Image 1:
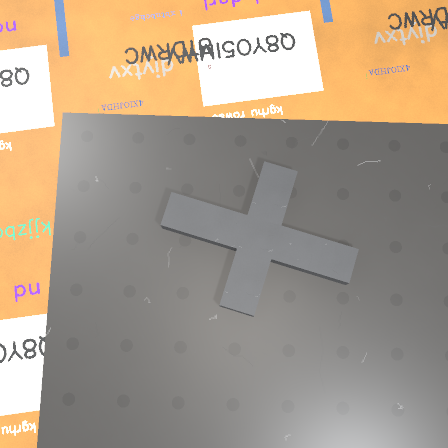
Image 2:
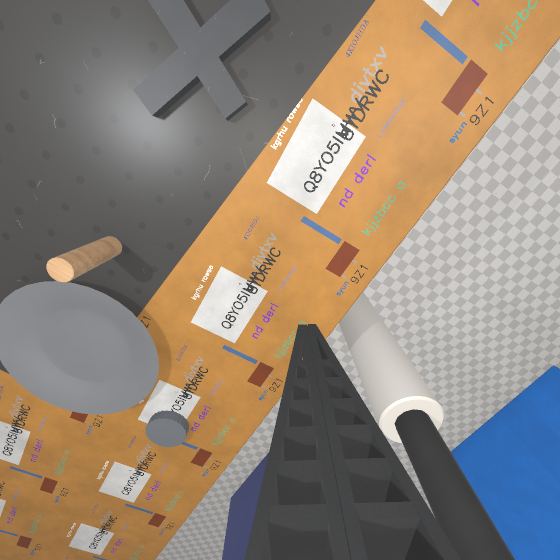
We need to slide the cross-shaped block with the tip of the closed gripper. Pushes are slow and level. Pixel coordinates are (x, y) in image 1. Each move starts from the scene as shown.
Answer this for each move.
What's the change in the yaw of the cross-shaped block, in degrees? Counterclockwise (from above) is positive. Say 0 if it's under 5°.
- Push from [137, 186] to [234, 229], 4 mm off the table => 0
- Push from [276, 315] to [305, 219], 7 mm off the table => 34
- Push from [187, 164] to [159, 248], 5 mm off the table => 30
